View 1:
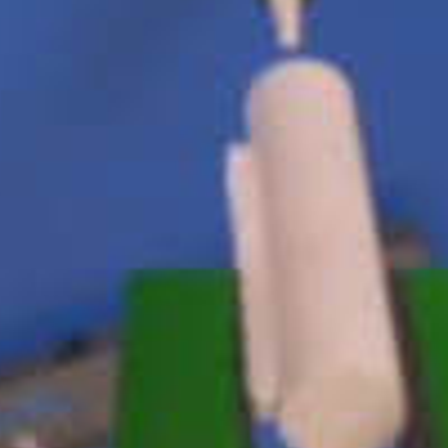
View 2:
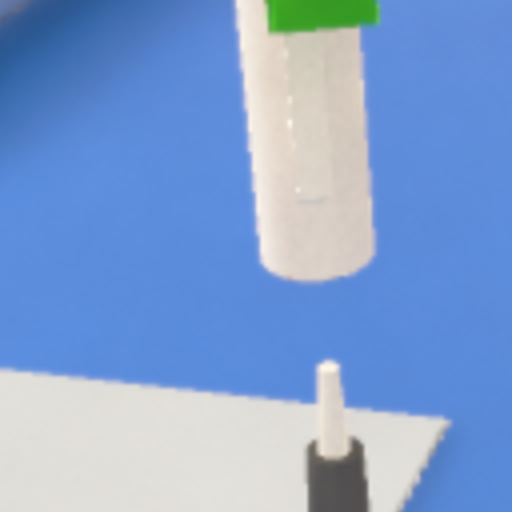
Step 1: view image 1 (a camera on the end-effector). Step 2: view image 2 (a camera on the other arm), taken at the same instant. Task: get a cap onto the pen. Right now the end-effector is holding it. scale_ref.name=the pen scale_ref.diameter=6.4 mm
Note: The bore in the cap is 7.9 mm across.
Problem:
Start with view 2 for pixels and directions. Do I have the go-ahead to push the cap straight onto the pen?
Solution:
Yes. It's lined up and straight, so guide it straight on.

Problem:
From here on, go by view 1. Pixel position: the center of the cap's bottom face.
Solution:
[298, 102]

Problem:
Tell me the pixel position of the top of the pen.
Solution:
[289, 38]

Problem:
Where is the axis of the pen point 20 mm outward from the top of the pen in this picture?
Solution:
[305, 152]

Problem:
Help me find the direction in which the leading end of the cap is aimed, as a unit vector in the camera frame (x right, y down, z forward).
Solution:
[-0.03, -0.65, 0.76]

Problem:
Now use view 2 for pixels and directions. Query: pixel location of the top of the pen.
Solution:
[327, 367]

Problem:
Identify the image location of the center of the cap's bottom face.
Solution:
[318, 256]

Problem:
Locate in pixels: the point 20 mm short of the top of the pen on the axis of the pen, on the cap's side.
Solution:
[312, 172]

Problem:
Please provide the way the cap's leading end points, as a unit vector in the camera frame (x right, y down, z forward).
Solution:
[0.07, 0.76, 0.65]

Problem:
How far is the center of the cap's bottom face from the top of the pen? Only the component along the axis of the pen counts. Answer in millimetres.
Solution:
11.7 mm

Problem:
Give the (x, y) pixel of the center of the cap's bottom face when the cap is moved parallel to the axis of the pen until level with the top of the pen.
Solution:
[327, 367]

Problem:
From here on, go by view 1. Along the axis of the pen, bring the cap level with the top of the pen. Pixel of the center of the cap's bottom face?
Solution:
[289, 38]
